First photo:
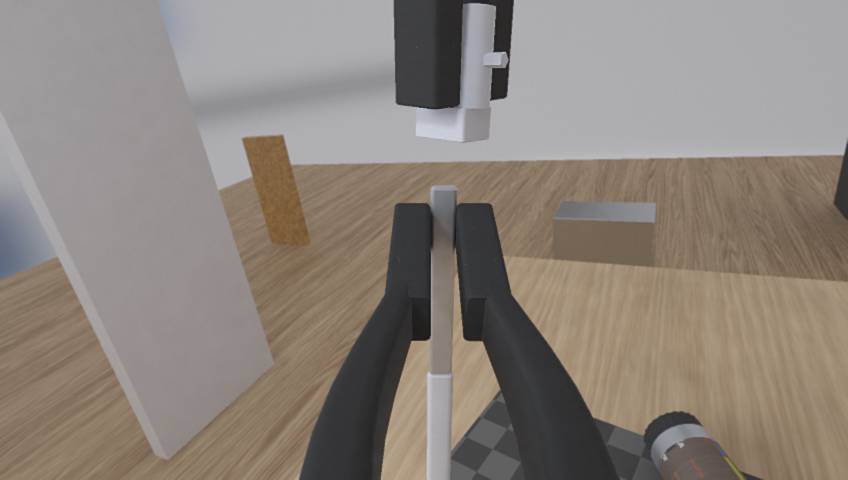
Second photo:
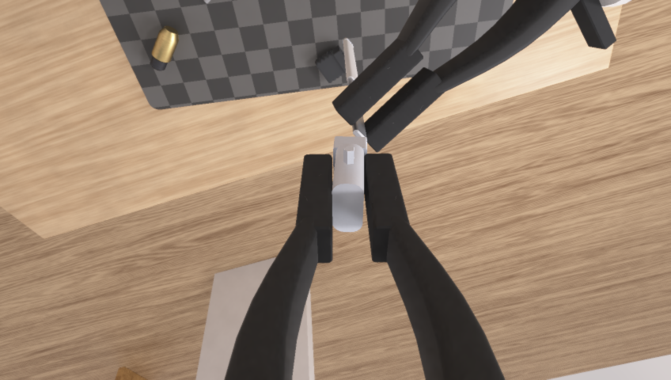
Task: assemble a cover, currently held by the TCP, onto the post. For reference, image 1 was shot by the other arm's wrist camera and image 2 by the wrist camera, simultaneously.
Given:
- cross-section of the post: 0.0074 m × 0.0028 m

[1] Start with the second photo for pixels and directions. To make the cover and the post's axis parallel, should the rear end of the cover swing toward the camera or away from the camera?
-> toward
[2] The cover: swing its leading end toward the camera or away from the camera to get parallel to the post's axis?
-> away
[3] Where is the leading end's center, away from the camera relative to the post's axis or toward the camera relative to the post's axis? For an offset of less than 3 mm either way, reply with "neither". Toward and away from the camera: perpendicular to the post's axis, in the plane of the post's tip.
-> neither
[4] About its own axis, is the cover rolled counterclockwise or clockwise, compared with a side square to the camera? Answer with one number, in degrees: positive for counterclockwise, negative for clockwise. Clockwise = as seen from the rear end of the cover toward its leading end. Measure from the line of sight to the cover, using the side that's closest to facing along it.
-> +2
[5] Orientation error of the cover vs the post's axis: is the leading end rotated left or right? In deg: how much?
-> right, 4 degrees
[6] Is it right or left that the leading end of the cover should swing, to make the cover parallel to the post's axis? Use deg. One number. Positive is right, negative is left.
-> -4
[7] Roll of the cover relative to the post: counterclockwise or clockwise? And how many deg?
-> clockwise, 42 degrees
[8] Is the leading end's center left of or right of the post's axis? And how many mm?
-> left, 4.6 mm
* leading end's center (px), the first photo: (452, 138)
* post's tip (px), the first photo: (443, 186)
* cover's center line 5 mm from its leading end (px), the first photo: (452, 119)
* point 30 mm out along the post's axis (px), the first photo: (446, 70)
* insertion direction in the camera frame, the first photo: [0.00, 0.92, 0.40]
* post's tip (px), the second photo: (360, 137)
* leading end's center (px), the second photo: (350, 155)
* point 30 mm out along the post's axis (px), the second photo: (365, 178)
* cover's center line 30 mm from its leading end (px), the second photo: (347, 205)
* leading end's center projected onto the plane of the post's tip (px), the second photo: (349, 139)
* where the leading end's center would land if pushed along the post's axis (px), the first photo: (451, 182)
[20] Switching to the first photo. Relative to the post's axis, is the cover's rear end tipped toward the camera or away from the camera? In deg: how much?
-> away, 4 degrees
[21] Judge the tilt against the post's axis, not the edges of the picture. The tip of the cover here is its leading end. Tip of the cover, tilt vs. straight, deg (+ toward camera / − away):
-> 4°
